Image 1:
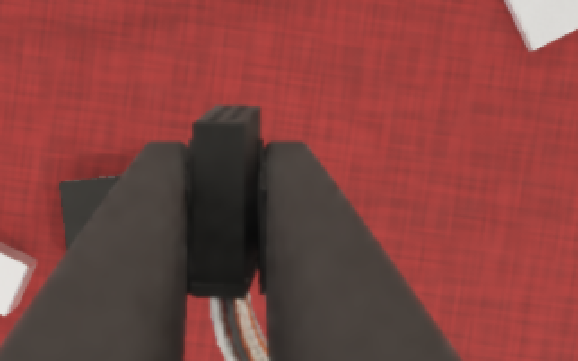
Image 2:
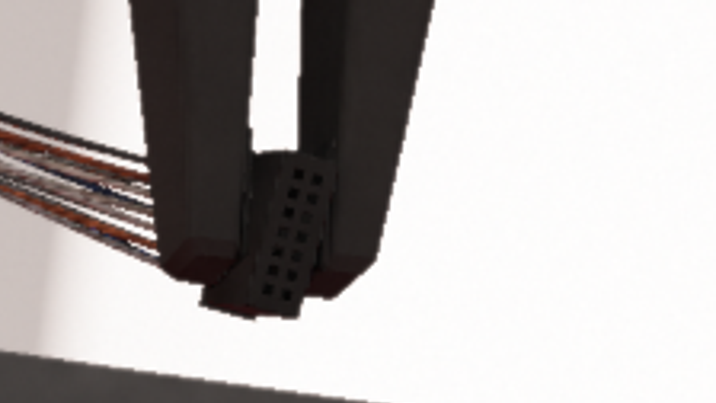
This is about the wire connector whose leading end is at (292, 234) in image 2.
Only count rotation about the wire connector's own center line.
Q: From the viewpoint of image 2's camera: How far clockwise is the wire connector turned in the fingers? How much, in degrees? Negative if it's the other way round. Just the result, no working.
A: +8
